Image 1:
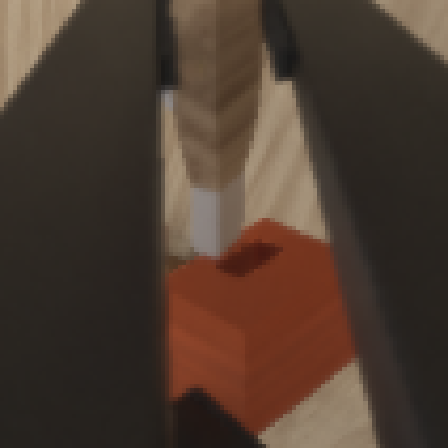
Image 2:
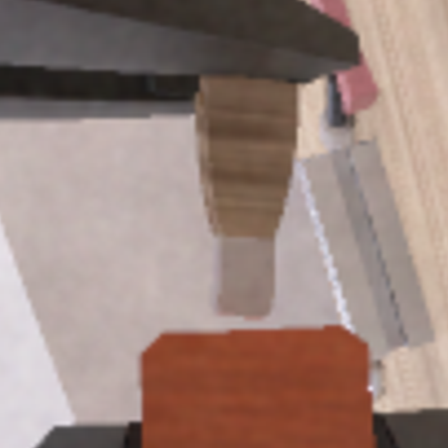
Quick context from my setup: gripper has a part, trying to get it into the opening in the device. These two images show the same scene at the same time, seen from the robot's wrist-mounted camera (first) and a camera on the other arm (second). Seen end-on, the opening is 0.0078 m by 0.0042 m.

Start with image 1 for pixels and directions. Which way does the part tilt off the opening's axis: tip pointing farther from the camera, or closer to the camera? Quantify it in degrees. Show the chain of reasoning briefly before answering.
Tip at (218, 244)
30 mm back along its center line: (218, 25)
If it were straight, that would be at (213, 32)
The difference has a component of 7.7 px farther from the camera
At about 3.59 px/mm, that's 7.7 / 3.59 = 2.1 mm
Its tail end leans asin(2.1 / 30) = 4° that way, so its tip points closer to the camera
Final answer: 4° closer
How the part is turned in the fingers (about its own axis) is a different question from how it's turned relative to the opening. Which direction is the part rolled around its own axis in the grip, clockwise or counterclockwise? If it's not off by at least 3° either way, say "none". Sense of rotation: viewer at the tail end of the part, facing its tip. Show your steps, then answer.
Across its tip, its midline runs from (208, 241) to (228, 247)
Square in the fingers, that would run from (207, 244) to (230, 244)
So it's rolled about 31° clockwise
Final answer: Clockwise
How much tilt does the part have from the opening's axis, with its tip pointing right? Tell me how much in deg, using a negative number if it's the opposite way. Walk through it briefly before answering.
Tip at (218, 244)
30 mm back along its center line: (218, 25)
If it were straight, that would be at (213, 32)
The difference has a component of 4.9 px right
At about 8.99 px/mm, that's 4.9 / 8.99 = 0.5 mm
Its tail end leans asin(0.5 / 30) = 1° that way, so its tip points left
Final answer: -1
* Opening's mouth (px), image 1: (248, 256)
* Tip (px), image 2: (241, 316)
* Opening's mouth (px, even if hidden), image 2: (263, 331)
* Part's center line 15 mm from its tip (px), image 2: (245, 196)
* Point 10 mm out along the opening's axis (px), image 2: (259, 249)
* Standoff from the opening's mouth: 2.0 mm
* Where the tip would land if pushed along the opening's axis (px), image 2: (242, 332)
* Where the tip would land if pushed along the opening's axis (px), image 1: (219, 257)
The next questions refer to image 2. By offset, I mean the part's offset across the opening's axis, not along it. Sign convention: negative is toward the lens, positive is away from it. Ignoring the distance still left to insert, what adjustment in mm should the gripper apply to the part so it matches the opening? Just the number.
-2.6
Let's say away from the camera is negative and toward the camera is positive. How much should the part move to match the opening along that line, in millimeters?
+2.6 mm
